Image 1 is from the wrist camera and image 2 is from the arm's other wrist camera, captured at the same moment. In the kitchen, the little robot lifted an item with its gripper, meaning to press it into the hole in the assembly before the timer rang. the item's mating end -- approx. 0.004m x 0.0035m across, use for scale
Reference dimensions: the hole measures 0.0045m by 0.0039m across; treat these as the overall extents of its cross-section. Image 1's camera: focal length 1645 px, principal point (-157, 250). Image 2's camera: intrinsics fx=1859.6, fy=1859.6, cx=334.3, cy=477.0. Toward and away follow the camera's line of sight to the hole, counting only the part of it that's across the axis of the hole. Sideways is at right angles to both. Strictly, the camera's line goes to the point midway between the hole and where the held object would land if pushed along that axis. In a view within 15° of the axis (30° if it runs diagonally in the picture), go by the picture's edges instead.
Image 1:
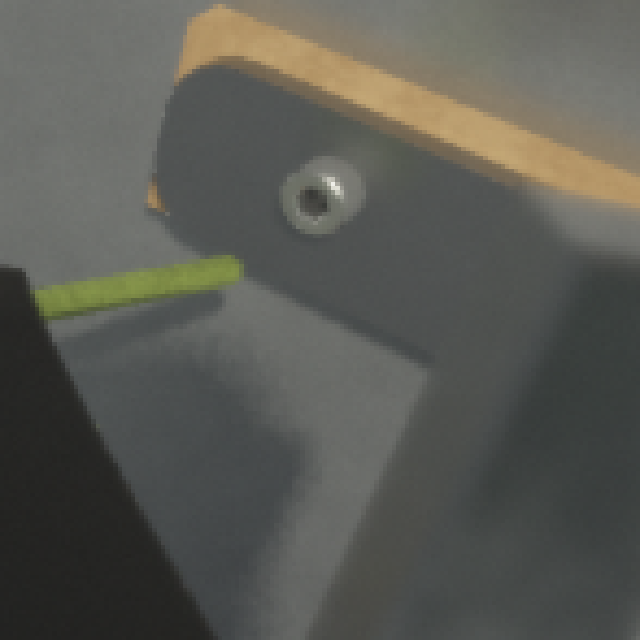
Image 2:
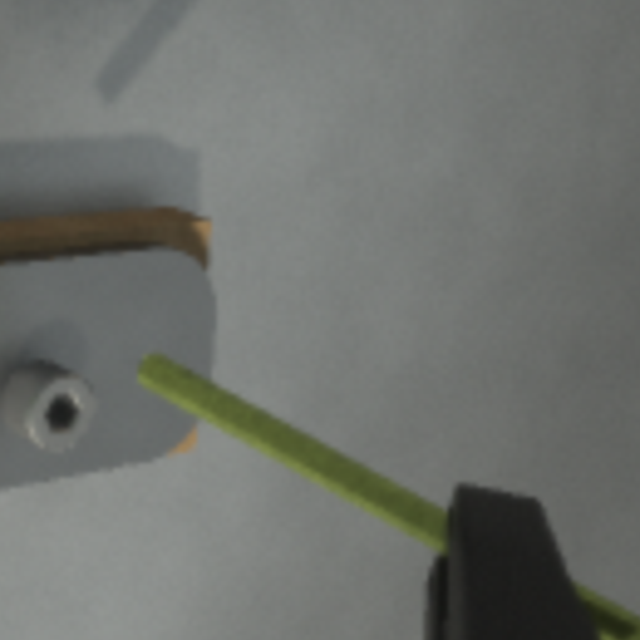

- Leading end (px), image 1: (232, 270)
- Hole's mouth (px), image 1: (310, 204)
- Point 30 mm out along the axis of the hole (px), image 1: (189, 296)
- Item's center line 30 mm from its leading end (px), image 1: (69, 300)
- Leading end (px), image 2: (147, 367)
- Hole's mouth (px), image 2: (63, 413)
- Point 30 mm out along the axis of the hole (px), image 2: (227, 498)
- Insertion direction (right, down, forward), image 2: [-0.66, -0.32, 0.68]
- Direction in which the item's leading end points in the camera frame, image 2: [-0.78, -0.44, 0.44]
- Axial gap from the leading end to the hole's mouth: 0.0100 m
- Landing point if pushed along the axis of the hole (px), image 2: (95, 343)
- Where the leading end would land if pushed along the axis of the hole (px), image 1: (269, 241)
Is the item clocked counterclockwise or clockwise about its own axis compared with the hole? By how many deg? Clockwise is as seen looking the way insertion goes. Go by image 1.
Hard to tell from this view: probably between 26.0° clockwise and 7.0° counterclockwise. A closer look or another angle would help.
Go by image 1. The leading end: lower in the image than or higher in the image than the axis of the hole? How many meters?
Lower, 0.0006 m
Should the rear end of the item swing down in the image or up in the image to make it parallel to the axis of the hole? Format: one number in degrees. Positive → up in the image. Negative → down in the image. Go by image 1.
-16.8
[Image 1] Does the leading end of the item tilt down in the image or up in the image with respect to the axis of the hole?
Down
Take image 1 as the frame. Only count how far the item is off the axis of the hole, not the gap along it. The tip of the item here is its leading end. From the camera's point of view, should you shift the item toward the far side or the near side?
The near side
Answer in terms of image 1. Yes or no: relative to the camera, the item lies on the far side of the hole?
Yes
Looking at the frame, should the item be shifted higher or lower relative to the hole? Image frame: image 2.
Lower
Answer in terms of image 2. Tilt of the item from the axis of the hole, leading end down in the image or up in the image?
Up
